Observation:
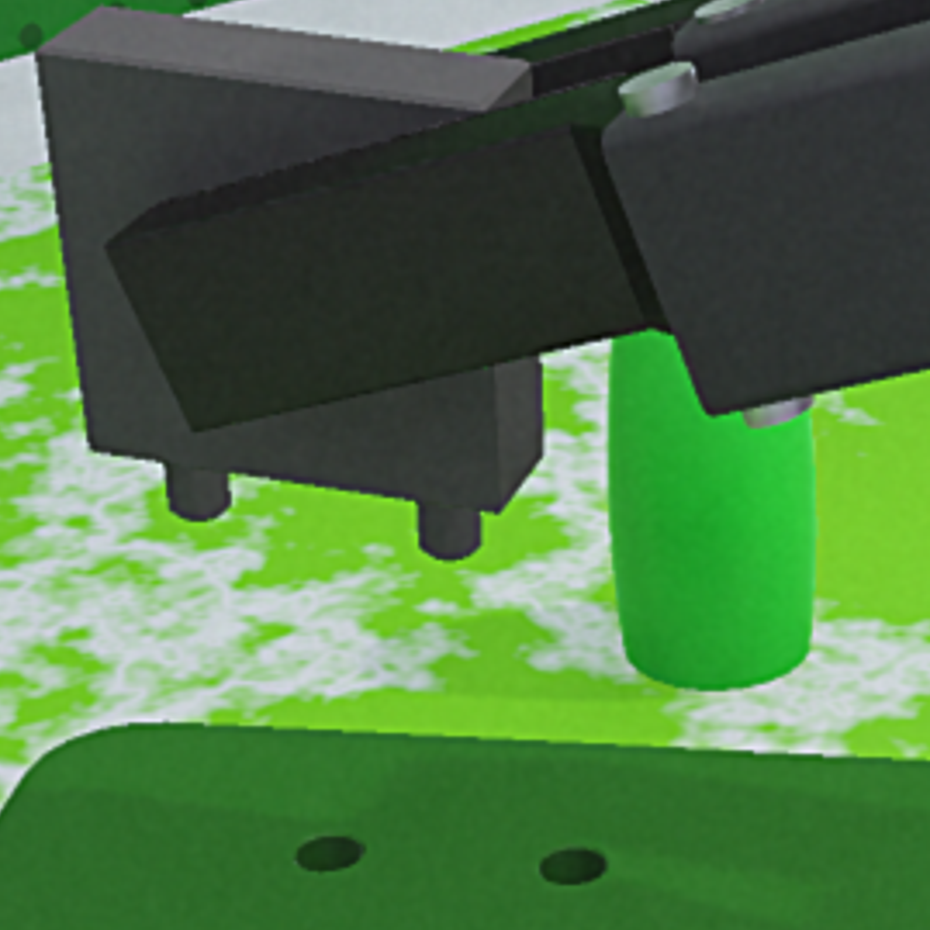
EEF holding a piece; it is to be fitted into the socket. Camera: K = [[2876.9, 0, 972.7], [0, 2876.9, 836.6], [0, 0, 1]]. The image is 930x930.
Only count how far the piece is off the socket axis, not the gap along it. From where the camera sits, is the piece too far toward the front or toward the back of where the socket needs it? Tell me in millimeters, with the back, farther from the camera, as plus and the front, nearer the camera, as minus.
+2.0 mm
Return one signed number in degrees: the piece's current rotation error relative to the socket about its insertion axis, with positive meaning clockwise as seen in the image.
8
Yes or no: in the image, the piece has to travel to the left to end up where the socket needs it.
No
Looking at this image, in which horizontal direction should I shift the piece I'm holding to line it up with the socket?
To the right.
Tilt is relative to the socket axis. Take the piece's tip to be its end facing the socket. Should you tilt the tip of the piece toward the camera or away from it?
toward
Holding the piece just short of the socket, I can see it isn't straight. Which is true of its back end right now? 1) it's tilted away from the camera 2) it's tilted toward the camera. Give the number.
2
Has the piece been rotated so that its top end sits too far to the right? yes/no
yes
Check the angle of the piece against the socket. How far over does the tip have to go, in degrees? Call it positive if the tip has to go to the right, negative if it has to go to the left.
+2°
